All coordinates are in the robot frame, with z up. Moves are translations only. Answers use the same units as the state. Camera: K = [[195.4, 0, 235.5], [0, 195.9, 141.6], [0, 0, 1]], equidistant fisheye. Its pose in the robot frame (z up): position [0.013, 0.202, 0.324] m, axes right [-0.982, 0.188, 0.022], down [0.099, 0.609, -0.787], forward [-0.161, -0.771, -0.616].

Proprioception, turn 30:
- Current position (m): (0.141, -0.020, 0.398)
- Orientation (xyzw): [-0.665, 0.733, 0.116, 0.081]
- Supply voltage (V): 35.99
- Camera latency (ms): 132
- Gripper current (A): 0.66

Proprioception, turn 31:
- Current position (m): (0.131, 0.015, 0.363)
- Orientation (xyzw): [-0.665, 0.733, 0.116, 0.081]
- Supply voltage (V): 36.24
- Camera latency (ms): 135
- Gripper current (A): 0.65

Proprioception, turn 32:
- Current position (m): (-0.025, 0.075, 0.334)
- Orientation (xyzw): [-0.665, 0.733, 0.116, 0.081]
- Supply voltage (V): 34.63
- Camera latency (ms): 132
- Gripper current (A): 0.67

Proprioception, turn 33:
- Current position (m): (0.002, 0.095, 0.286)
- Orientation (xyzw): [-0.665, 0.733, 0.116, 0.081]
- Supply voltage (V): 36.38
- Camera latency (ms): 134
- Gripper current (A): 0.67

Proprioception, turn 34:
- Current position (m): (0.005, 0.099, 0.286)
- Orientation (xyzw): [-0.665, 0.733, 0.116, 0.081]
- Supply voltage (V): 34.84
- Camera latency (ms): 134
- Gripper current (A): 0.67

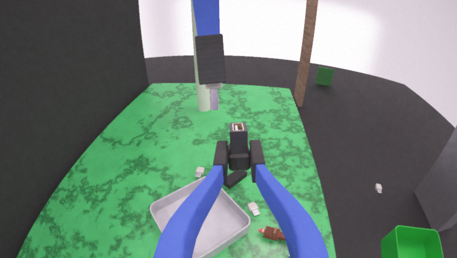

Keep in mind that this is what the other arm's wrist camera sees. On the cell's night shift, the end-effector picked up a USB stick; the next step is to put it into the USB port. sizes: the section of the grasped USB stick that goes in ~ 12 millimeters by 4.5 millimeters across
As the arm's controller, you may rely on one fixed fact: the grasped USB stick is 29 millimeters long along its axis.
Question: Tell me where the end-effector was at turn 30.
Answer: (0.141, -0.020, 0.398)
